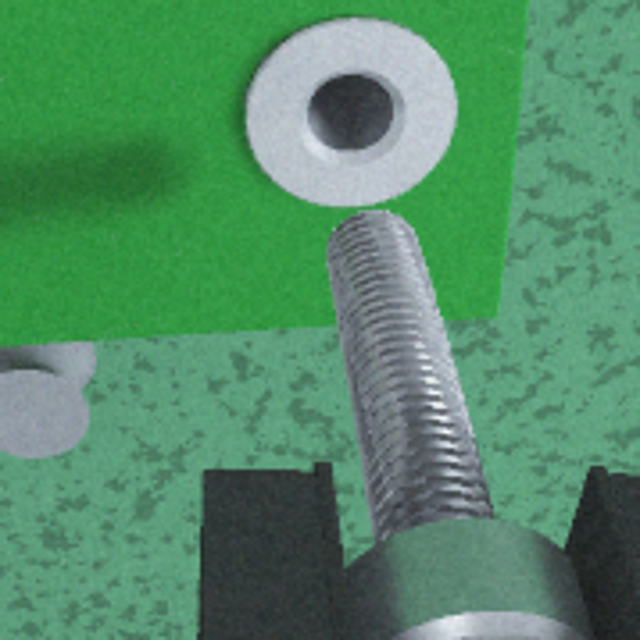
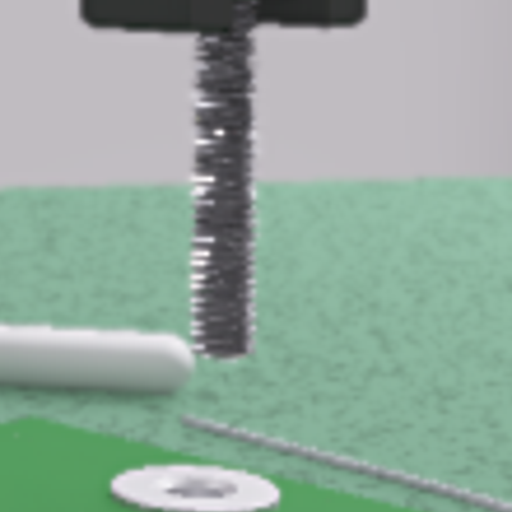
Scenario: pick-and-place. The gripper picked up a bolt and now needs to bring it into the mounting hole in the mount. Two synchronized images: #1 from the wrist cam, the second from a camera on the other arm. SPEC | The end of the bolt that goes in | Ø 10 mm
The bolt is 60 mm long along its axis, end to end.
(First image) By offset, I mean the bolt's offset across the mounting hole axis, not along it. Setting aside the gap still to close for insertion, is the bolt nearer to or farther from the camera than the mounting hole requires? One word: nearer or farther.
farther

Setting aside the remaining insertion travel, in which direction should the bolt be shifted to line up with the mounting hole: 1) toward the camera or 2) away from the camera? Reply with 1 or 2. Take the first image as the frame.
1

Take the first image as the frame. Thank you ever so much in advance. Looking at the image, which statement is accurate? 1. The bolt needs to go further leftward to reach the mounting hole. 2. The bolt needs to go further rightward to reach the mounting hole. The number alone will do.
2

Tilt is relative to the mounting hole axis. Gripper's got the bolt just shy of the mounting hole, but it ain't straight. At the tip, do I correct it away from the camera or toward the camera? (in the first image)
Toward
